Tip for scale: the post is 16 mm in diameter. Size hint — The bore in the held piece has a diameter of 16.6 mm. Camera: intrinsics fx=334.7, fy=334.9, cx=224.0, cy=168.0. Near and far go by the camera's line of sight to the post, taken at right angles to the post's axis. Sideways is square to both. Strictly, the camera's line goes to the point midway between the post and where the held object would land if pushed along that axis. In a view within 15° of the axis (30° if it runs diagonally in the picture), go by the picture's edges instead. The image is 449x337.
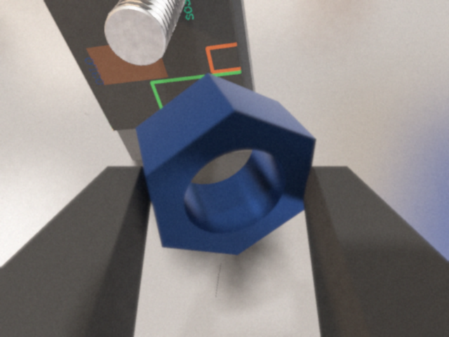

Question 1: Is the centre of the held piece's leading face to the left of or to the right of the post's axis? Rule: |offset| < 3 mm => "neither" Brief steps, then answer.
Leading end at (212, 148), post at (134, 38)
Gap along the axis ≈ 34.1 mm
Pushed straight on, it lands at (226, 57)
Its miss has a component of 93.0 px to the right
Scale that way ≈ 4.06 px/mm
Offset = 93.0 / 4.06 = 22.9 mm
Final answer: right
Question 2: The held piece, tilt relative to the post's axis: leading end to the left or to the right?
left
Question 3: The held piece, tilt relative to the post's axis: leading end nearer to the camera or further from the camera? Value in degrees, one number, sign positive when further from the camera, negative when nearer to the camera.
+18
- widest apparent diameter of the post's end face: 63 px
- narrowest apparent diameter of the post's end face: 50 px
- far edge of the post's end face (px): (129, 62)
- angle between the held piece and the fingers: 21°
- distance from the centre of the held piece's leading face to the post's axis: 23.5 mm
